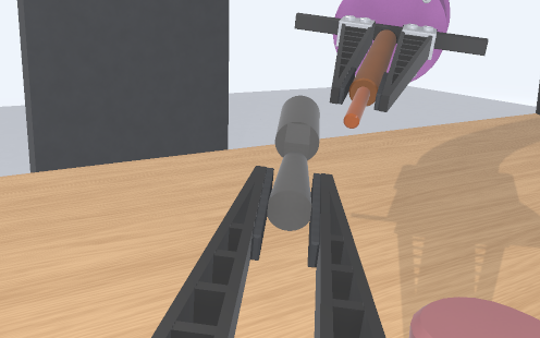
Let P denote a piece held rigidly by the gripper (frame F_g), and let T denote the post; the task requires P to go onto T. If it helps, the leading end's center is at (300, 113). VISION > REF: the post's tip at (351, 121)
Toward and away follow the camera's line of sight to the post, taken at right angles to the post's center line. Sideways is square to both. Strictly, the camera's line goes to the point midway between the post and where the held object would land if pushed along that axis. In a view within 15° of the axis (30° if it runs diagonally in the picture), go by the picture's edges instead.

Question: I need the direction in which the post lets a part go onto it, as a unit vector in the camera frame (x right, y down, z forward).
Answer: [0.27, -0.37, 0.89]
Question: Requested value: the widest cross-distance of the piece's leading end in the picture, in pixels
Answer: 39 px
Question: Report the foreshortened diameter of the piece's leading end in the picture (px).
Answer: 36 px
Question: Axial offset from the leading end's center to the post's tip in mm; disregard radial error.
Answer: 1.2 mm
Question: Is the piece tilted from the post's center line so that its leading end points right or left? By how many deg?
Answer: Left, 9.7°
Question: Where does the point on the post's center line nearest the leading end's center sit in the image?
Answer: (350, 122)
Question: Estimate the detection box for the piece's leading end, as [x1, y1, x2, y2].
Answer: [281, 95, 319, 131]
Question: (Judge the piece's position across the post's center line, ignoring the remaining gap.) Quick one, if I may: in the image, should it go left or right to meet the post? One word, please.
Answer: right
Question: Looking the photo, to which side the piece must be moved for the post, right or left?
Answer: Right
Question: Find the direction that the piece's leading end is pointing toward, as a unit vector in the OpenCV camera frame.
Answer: [0.09, -0.39, 0.92]
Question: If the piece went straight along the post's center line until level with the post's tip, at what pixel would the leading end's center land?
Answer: (301, 112)
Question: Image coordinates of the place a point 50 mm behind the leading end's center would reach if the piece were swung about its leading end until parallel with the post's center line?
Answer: (256, 176)
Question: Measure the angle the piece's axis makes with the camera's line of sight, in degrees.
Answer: 19.6°
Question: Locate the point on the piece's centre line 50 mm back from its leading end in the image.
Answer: (292, 181)
